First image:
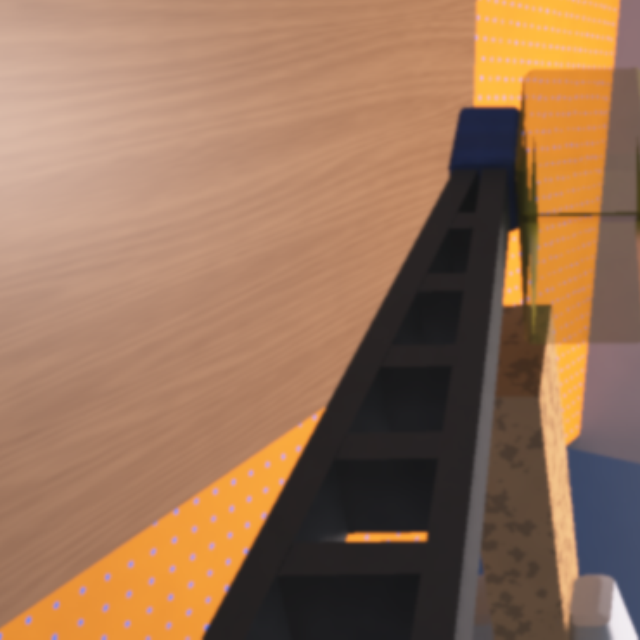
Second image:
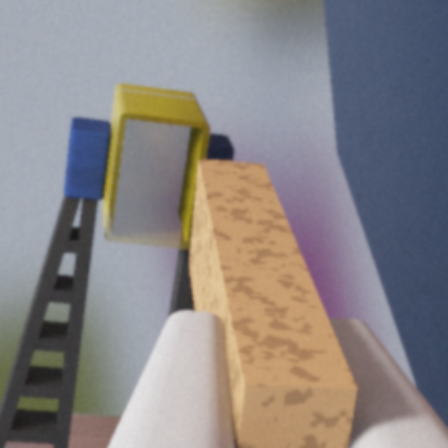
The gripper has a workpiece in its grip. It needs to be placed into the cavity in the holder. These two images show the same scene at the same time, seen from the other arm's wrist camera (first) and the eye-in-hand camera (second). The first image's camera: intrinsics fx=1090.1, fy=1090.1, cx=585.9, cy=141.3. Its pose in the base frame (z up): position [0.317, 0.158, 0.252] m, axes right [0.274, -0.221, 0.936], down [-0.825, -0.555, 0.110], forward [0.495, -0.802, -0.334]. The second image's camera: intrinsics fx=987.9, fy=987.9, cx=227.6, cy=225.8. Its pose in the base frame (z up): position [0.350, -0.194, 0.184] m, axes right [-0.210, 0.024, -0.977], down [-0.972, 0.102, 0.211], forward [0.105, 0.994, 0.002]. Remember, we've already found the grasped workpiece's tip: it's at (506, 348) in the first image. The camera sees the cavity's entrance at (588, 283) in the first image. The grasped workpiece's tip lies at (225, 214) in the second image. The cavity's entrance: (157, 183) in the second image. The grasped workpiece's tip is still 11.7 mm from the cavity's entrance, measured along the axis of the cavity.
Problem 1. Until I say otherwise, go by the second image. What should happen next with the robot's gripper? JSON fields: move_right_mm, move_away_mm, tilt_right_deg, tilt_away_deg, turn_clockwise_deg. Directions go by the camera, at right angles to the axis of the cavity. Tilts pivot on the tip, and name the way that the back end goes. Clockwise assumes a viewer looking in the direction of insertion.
{"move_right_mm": -11.4, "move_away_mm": -7.0, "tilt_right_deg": 3, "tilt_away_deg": 0, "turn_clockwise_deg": 4}
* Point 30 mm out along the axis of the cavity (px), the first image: (590, 423)
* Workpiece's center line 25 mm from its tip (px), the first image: (520, 461)
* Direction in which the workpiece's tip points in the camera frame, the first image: [-0.06, -0.87, -0.50]
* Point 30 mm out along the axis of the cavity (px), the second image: (168, 232)
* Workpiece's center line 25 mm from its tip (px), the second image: (237, 262)
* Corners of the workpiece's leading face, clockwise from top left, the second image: (198, 159), (263, 163), (251, 267), (189, 263)
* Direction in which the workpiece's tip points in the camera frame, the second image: [-0.09, -0.35, 0.93]
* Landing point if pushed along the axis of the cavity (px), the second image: (218, 196)
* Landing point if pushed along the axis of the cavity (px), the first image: (502, 290)
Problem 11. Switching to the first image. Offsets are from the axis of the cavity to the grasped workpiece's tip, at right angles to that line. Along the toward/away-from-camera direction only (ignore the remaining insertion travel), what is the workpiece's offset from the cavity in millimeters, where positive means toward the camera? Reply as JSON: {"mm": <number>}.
{"mm": 0.8}
